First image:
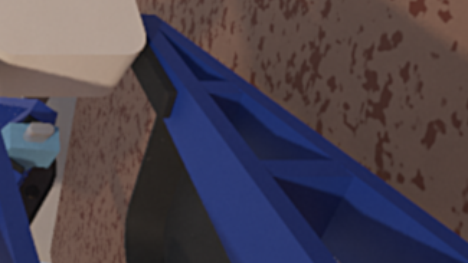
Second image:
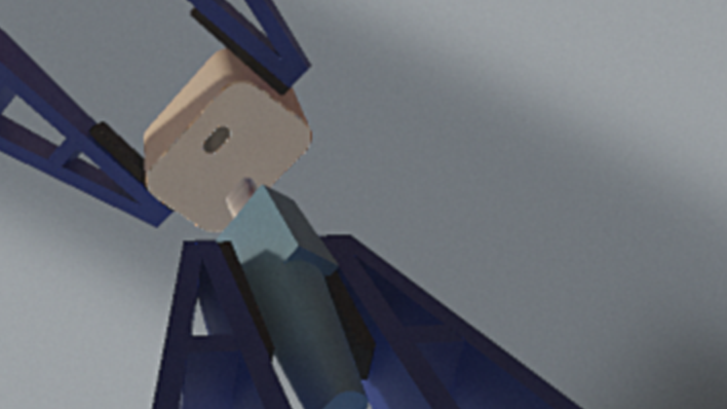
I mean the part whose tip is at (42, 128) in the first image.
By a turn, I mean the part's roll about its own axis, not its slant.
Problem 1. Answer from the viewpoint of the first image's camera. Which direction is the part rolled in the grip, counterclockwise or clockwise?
counterclockwise

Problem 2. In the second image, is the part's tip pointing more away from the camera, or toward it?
away

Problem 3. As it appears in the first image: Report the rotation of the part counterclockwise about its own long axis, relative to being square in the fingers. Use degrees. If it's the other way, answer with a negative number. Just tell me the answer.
31

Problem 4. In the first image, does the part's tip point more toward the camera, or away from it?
toward
